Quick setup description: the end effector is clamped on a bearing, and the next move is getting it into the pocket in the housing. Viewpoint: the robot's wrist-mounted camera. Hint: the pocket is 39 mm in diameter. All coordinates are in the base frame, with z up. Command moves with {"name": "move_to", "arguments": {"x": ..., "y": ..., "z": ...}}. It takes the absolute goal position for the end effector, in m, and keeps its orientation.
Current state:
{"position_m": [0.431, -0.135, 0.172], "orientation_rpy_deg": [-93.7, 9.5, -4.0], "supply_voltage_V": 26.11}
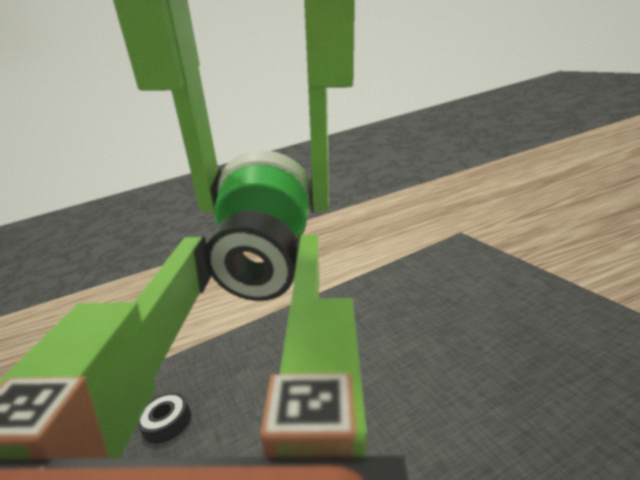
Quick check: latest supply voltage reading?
26.11 V
